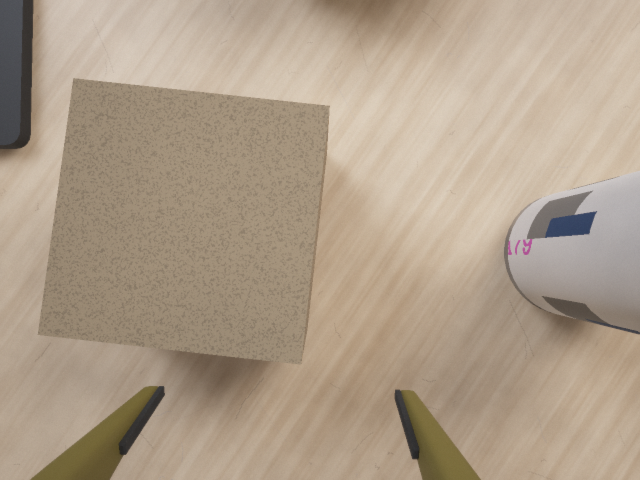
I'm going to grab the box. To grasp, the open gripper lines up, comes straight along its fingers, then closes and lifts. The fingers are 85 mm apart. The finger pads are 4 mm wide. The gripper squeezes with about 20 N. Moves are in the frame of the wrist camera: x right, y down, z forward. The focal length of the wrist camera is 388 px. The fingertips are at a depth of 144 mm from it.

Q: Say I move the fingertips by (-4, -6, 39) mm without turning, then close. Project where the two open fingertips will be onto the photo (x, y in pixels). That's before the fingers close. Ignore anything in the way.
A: (188, 346) and (369, 348)

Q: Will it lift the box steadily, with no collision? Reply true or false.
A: false
